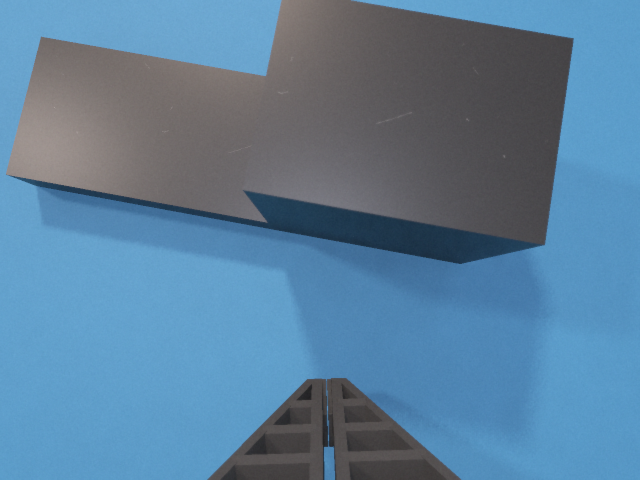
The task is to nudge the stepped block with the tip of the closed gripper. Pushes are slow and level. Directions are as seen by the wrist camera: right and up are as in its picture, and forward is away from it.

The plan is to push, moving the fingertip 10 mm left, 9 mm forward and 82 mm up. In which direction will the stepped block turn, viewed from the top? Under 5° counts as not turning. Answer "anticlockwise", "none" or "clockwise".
clockwise
